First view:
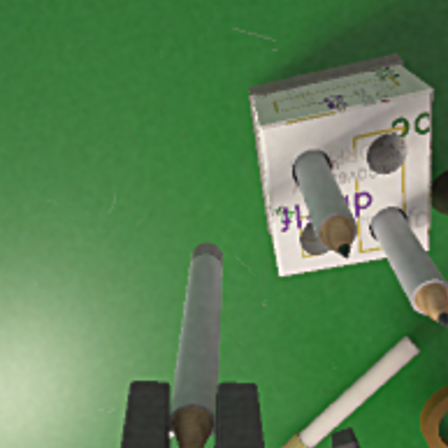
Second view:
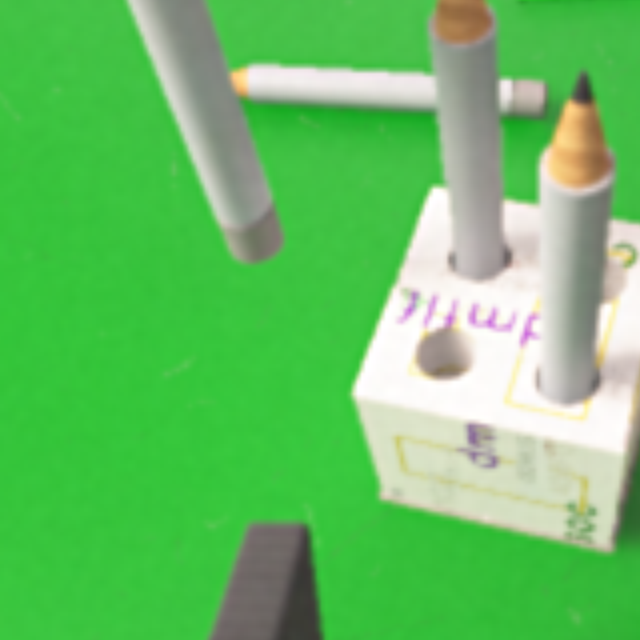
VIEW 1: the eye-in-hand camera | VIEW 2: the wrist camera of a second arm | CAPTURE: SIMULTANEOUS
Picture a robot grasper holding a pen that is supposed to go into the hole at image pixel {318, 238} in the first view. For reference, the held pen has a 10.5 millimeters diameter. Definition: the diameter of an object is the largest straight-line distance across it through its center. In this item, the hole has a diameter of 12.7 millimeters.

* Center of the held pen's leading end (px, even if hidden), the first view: [207, 256]
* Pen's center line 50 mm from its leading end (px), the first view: [200, 329]
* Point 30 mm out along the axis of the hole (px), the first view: [331, 276]
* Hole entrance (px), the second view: [446, 353]
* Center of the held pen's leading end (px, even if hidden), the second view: [258, 245]
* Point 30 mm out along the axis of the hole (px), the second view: [431, 245]
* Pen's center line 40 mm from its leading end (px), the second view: [189, 57]
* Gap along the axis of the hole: 12.9 mm
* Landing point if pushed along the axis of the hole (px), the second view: [274, 290]
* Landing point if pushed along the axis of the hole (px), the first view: [207, 241]
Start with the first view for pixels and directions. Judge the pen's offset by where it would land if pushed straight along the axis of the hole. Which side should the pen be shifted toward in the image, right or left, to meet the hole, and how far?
Right, 37.8 mm
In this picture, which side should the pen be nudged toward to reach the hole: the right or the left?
It should be nudged toward the right.
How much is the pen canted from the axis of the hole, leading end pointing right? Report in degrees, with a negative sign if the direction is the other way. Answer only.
1
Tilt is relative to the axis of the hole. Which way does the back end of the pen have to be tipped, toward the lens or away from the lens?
Away from the lens
